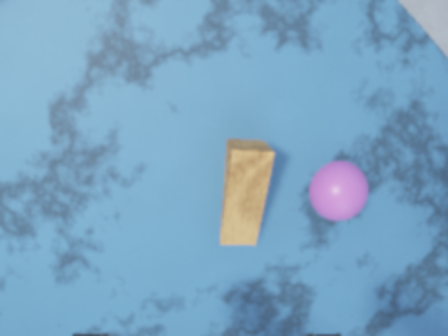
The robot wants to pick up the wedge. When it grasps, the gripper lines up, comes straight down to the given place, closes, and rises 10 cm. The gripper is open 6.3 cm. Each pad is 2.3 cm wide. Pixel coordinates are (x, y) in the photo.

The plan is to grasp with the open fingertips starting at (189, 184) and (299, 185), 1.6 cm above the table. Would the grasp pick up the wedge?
Yes.
